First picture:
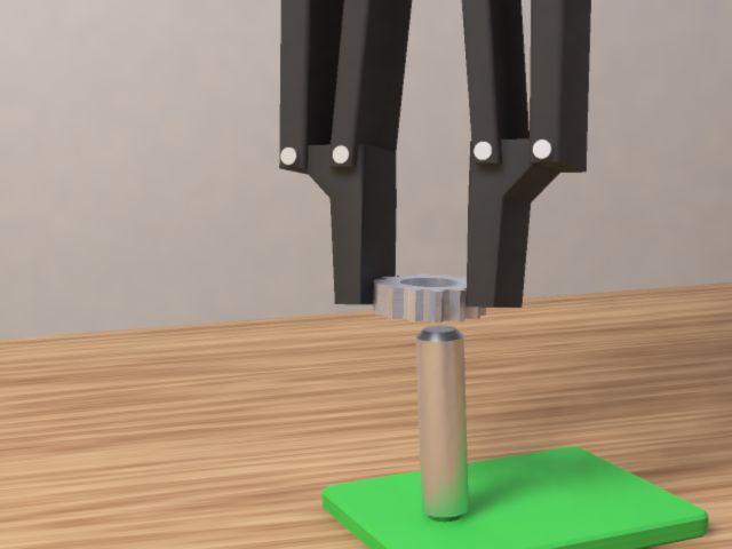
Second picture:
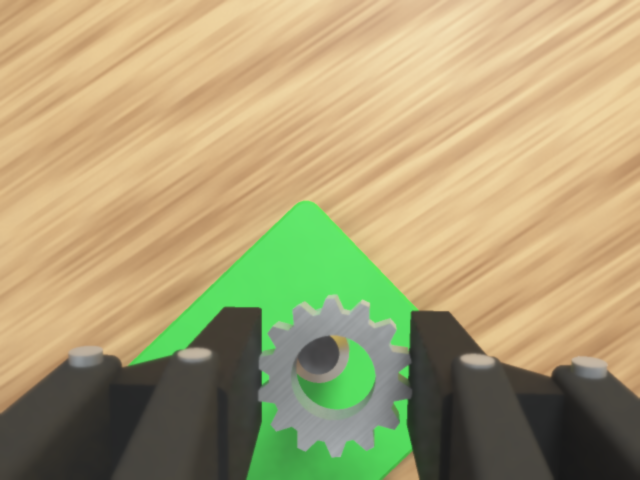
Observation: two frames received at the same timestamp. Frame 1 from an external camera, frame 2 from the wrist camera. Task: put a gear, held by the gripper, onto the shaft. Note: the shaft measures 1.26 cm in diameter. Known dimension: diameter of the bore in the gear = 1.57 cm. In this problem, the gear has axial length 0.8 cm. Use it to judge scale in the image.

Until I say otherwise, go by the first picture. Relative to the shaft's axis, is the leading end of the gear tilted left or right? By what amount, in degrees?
left, 3 degrees
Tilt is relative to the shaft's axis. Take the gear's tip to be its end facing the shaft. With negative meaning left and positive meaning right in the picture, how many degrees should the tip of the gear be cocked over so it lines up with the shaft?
3°
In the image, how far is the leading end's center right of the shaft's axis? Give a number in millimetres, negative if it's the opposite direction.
-3
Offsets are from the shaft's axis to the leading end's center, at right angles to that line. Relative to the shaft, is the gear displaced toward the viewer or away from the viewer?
Away from the viewer
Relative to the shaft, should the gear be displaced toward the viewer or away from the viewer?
Toward the viewer
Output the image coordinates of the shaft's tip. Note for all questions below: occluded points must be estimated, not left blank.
(439, 328)
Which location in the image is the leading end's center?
(429, 312)
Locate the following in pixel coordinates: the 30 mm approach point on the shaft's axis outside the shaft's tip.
(436, 214)
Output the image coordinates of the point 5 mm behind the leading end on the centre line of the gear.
(429, 293)
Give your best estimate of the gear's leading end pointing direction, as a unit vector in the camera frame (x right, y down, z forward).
[-0.02, 0.99, 0.15]
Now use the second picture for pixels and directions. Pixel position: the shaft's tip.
(318, 353)
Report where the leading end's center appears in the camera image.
(335, 369)
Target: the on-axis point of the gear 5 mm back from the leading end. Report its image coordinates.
(334, 374)
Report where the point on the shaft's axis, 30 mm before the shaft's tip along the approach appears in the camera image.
(309, 377)
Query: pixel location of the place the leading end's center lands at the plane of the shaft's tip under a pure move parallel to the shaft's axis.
(336, 366)
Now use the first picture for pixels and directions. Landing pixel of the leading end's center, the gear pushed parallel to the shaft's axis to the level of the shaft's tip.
(429, 326)
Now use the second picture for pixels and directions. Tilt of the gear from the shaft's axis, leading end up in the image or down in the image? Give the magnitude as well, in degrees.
up, 2 degrees
